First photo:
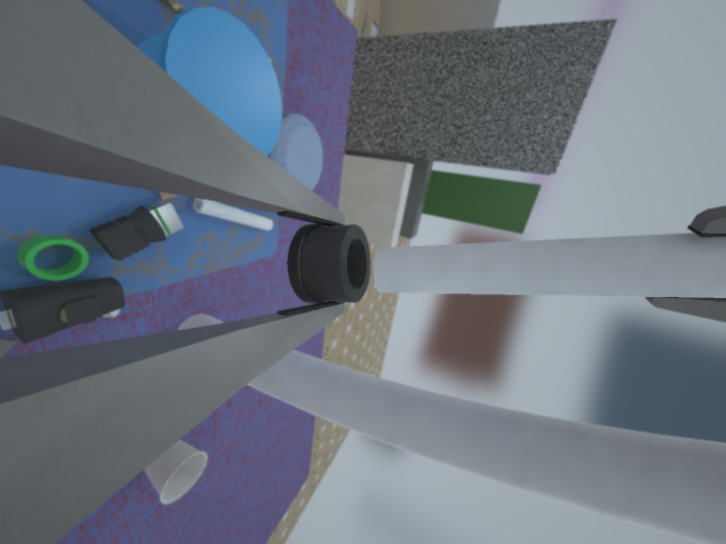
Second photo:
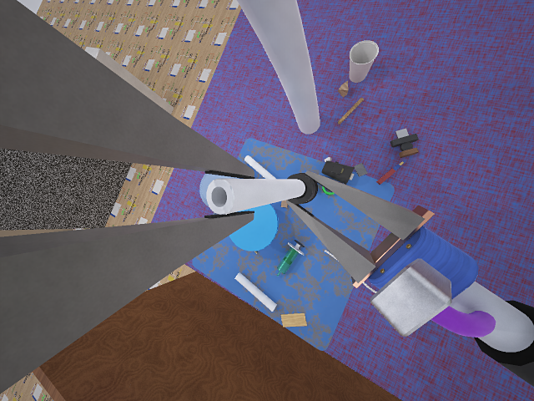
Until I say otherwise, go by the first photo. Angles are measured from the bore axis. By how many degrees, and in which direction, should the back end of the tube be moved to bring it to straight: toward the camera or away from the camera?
3°, toward the camera

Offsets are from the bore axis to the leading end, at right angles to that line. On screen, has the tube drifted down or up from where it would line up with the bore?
Down
